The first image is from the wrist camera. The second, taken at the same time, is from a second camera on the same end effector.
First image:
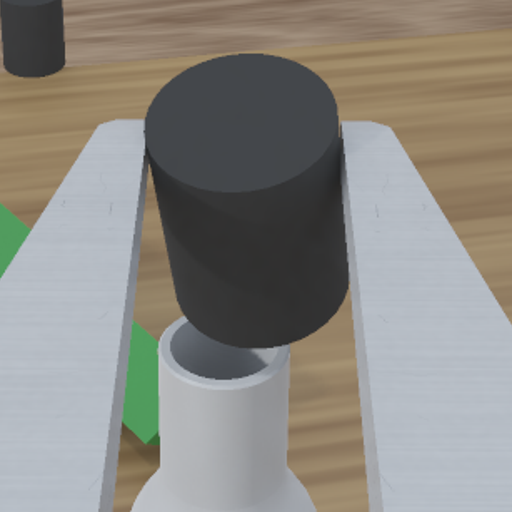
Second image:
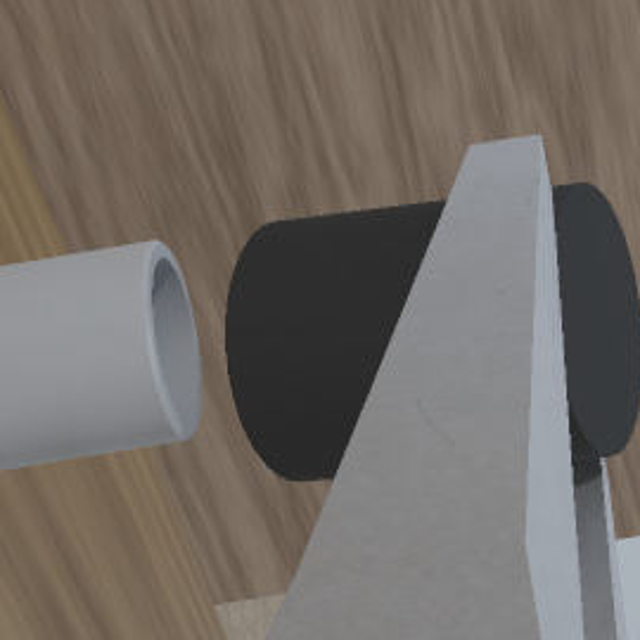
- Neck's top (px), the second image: (175, 339)
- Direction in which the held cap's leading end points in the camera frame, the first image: [0.09, 0.74, 0.66]
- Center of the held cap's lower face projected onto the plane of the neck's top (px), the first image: (261, 330)
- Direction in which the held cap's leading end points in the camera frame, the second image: [-0.94, 0.12, 0.33]
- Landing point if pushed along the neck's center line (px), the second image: (194, 366)
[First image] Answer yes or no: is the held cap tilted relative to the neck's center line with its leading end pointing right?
Yes
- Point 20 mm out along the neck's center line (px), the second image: (458, 291)
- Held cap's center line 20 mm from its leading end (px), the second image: (549, 323)
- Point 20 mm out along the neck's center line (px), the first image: (224, 182)
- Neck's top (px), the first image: (224, 345)
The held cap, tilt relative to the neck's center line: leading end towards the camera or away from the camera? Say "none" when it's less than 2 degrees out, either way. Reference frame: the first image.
Away
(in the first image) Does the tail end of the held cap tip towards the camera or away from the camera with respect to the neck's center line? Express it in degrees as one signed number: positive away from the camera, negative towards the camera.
-16
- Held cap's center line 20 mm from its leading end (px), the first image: (244, 146)
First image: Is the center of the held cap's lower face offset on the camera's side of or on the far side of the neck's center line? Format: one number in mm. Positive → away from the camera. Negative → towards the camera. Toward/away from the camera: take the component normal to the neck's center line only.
+2.5
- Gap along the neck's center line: 6.8 mm
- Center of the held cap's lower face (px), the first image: (262, 278)
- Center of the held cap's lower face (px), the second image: (287, 350)
